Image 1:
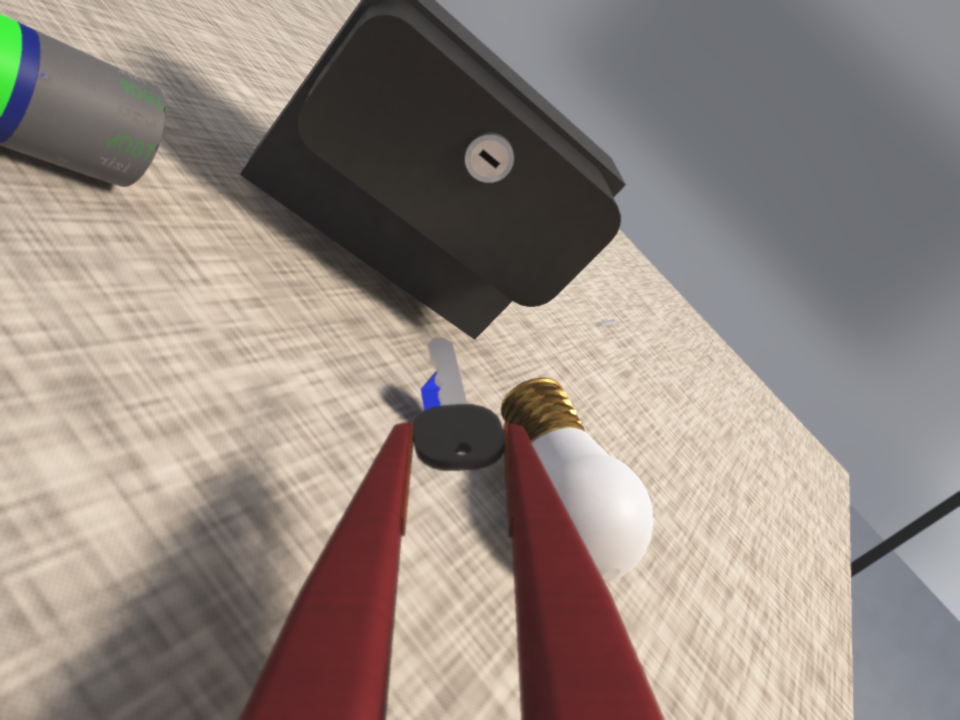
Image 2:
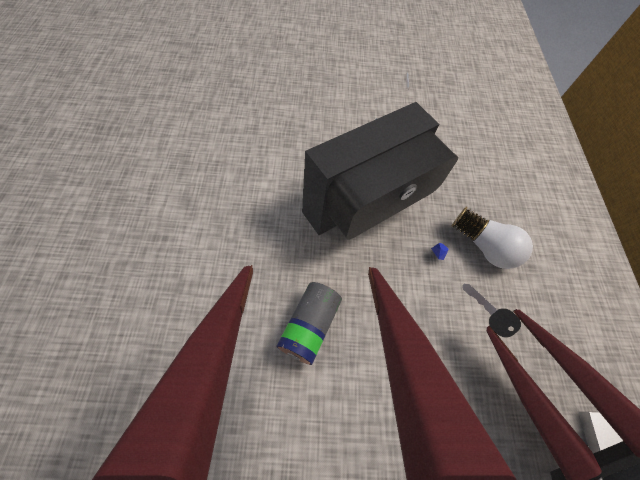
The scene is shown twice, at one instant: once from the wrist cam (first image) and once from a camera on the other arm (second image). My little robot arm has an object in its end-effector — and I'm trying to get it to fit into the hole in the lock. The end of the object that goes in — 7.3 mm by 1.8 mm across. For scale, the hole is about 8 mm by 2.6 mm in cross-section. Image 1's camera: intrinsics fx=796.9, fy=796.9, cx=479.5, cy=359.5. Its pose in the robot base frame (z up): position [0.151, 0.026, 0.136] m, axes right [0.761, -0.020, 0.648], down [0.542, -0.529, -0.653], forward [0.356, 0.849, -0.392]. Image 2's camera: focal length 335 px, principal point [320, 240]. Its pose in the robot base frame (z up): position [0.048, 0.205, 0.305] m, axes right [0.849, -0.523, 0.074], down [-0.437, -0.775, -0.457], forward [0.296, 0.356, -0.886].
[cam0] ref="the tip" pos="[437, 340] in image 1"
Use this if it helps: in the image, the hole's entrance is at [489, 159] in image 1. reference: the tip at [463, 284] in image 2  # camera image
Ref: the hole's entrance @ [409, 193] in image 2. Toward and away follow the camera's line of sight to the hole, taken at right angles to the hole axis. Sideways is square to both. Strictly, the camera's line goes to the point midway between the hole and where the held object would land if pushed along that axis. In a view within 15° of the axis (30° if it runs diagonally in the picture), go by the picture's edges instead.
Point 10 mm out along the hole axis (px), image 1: [491, 168]
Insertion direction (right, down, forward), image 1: [-0.04, -0.54, 0.84]
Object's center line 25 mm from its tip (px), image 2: [487, 307]
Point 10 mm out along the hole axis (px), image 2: [416, 201]
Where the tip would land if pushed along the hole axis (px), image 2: [399, 210]
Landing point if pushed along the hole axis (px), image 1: [438, 217]

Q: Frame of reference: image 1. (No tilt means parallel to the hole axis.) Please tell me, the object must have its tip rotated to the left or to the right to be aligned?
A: To the right.

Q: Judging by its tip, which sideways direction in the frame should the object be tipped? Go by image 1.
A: Right

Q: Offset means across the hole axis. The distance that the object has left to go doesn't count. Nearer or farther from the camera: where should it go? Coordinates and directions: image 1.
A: nearer

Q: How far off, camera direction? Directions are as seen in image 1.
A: 20.5 mm too far from the camera.

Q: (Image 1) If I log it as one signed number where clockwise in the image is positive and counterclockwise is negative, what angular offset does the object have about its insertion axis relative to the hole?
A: -39°

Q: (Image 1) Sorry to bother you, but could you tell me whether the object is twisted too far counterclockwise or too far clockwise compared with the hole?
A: Counterclockwise

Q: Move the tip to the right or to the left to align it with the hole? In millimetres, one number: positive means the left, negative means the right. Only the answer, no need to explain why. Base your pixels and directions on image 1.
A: -19.3

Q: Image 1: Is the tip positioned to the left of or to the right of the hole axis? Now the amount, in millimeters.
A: Left, 19.3 mm
